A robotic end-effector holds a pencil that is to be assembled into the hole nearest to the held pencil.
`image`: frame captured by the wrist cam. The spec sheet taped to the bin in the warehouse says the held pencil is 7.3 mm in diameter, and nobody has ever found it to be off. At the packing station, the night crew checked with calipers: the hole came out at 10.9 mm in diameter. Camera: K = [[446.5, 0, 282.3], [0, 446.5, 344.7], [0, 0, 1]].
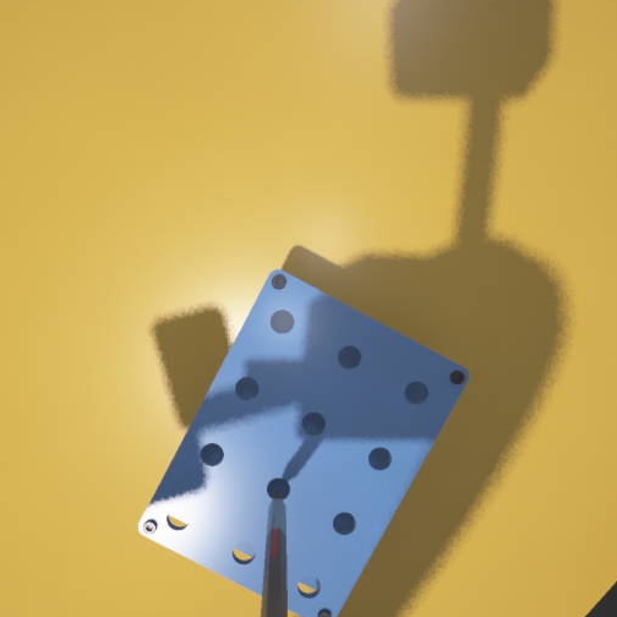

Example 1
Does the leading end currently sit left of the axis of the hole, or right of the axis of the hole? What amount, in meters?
Left, 0.0003 m

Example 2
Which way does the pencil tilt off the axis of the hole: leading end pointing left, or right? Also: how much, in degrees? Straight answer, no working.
0 degrees

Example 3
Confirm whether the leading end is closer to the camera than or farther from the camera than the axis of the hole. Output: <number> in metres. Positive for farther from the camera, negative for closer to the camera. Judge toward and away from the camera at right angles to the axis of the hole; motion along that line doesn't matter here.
-0.0001

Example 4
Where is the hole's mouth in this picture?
(278, 489)

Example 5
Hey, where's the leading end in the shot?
(277, 491)

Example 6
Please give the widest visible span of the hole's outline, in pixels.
23 px

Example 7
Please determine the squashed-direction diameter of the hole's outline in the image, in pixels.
23 px

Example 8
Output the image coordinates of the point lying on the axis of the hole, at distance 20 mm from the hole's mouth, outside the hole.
(277, 507)

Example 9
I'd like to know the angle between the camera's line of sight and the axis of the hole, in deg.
21 degrees

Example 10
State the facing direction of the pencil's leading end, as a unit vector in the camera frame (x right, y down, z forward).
[0.00, -0.06, 1.00]

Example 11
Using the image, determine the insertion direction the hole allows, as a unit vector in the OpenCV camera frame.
[0.01, -0.06, 1.00]

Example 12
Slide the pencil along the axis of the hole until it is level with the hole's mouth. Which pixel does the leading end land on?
(277, 489)

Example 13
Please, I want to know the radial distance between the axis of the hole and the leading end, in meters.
0.0003 m
